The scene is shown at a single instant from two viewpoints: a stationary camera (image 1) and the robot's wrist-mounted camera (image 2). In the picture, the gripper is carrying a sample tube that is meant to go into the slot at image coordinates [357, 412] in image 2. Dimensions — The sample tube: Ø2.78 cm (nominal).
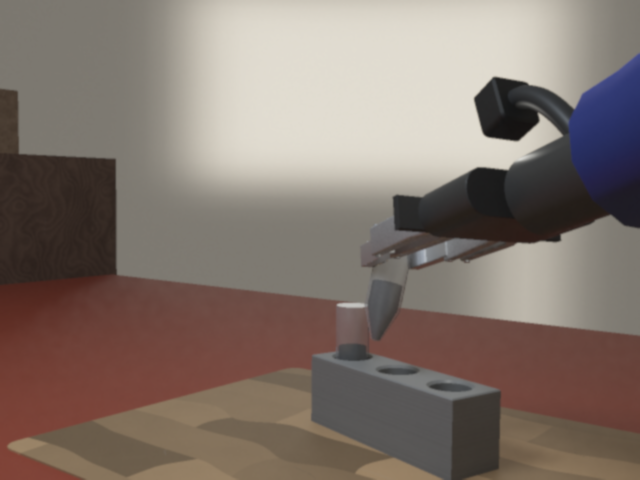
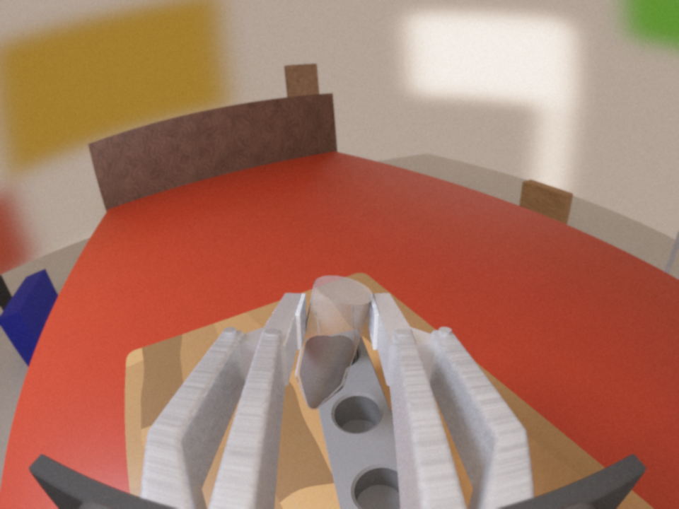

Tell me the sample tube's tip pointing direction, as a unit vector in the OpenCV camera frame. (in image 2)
[-0.22, 0.91, 0.35]

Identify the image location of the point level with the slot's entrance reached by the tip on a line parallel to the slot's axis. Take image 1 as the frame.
[375, 375]

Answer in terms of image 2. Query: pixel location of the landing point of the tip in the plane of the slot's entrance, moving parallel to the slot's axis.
[318, 427]

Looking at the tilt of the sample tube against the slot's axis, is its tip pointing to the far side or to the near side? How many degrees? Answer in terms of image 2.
7 degrees to the near side

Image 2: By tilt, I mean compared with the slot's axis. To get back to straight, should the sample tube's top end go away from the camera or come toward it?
Toward

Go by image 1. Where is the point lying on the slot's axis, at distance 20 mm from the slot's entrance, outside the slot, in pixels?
[397, 344]

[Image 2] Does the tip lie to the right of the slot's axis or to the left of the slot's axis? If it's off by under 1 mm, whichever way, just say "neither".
left

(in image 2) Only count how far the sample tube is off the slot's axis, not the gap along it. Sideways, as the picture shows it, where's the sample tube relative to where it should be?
Too far left

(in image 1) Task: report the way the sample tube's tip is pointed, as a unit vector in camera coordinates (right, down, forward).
[-0.22, 0.96, -0.19]

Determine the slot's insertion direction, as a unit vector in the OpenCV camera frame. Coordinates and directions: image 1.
[-0.01, 1.00, 0.06]

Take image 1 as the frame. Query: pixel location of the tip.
[375, 340]

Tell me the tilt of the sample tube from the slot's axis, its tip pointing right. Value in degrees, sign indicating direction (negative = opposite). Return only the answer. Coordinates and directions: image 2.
-18

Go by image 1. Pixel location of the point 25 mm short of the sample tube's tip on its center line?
[382, 308]

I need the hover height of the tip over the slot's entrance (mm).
27

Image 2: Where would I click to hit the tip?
[312, 405]

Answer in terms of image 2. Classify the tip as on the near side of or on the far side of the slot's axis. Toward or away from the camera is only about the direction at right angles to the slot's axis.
near side

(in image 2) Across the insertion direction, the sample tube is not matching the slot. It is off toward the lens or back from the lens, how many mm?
Toward the lens, 8 mm.

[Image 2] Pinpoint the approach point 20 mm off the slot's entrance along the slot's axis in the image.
[356, 395]

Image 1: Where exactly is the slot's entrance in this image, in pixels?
[397, 369]

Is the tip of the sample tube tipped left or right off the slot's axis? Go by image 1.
left
